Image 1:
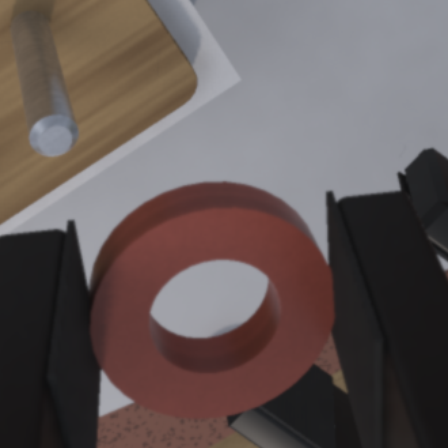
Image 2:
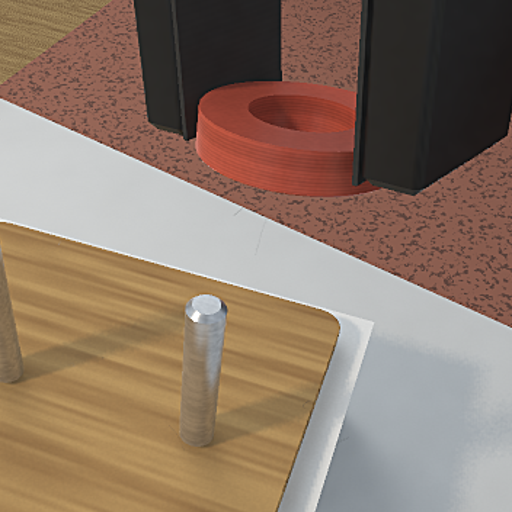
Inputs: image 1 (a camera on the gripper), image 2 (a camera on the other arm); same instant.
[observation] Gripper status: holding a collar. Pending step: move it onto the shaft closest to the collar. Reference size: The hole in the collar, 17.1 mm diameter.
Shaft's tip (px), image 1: x=55, y=140
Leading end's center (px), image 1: x=206, y=285
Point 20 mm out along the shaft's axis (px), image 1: x=71, y=214
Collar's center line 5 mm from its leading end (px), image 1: x=213, y=309
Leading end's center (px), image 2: x=297, y=155
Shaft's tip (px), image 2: x=206, y=304
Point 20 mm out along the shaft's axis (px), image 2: x=212, y=226
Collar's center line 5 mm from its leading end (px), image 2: x=302, y=123
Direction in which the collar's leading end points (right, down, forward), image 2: [-0.06, 0.79, 0.62]
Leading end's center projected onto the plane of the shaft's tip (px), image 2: x=265, y=341
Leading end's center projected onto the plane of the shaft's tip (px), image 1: x=138, y=116
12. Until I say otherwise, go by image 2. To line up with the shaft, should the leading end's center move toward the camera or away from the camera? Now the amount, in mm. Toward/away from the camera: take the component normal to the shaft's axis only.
Away, 8.8 mm
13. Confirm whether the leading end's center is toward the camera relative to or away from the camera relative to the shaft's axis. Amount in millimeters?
Toward, 8.8 mm
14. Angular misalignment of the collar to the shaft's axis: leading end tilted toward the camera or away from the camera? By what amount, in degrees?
Toward, 11.1°
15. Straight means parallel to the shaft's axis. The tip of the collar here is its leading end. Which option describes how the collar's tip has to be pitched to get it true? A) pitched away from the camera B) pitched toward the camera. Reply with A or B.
A
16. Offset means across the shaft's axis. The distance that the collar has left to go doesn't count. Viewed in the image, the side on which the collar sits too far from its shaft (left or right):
Right
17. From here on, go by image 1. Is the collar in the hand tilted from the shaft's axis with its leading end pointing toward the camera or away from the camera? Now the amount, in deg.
Away, 9.8°
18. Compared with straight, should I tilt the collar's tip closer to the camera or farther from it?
Closer to the camera.
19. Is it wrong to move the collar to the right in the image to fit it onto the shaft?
Yes
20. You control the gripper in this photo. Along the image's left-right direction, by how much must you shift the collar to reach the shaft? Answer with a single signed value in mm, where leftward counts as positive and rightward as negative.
+15.5 mm
